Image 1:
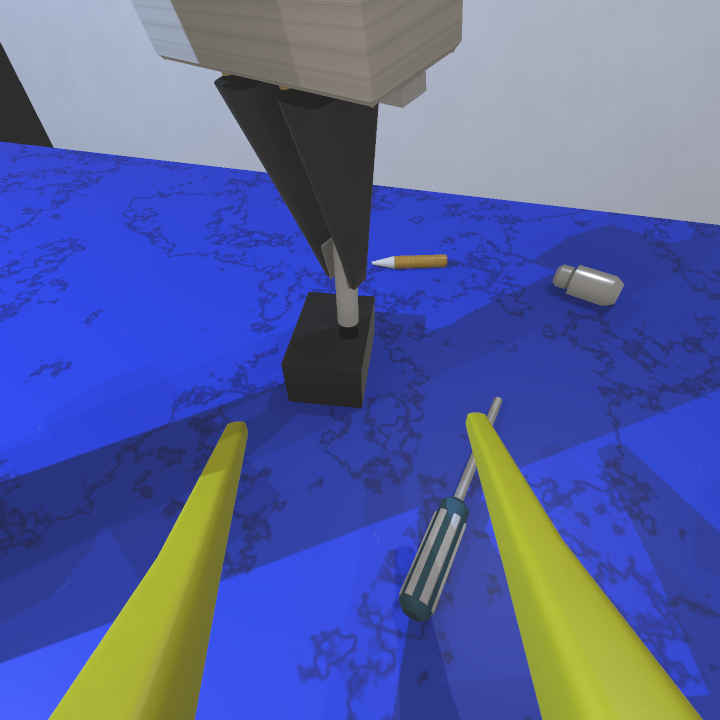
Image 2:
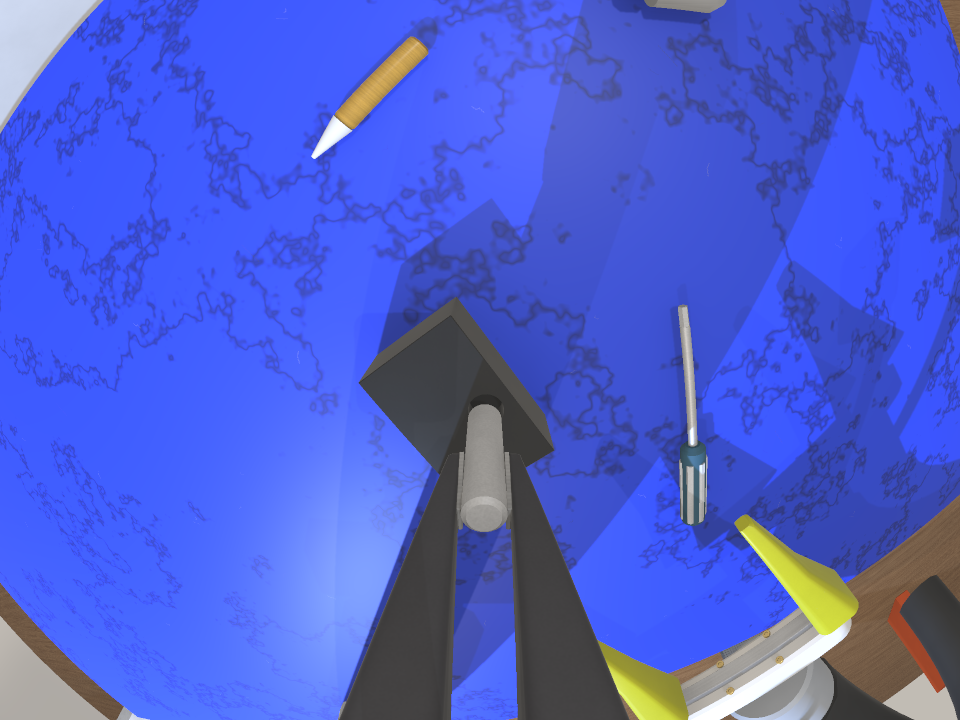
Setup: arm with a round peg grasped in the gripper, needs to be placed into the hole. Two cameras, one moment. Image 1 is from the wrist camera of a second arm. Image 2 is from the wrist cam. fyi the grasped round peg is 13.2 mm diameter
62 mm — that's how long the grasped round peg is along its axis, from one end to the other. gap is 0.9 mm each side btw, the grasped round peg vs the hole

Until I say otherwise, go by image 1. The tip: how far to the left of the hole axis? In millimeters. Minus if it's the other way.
-0.1

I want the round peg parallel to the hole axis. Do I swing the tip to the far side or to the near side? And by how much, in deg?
0°
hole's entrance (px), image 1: [348, 331]
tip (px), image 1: [348, 322]
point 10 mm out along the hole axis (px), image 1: [348, 319]
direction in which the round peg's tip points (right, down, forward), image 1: [0.01, 0.71, 0.70]
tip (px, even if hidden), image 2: [484, 417]
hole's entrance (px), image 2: [485, 410]
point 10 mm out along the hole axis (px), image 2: [486, 422]
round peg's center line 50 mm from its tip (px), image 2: [484, 492]
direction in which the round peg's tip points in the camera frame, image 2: [0.00, -0.34, 0.94]
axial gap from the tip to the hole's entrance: 7.3 mm
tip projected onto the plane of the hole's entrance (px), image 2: [484, 409]
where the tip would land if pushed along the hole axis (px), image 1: [348, 331]
